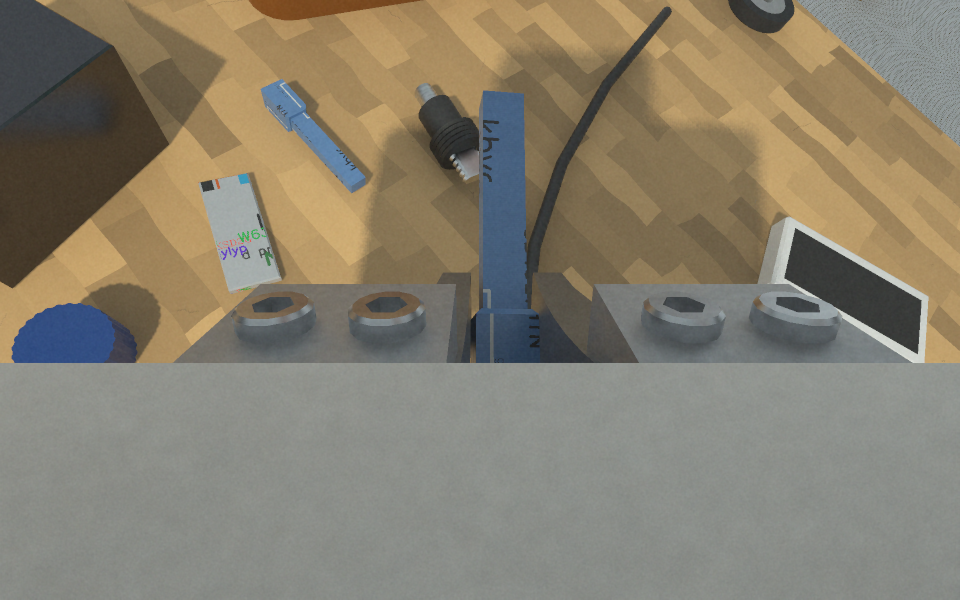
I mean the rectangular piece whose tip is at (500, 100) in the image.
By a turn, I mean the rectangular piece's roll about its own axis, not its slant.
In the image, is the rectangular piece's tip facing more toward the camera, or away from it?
away
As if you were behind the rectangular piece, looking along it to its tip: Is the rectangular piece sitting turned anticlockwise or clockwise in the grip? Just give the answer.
clockwise
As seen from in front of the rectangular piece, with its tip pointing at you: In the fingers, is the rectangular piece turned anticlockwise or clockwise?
anticlockwise
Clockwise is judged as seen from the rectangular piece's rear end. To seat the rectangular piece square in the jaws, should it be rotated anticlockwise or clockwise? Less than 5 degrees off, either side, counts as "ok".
anticlockwise
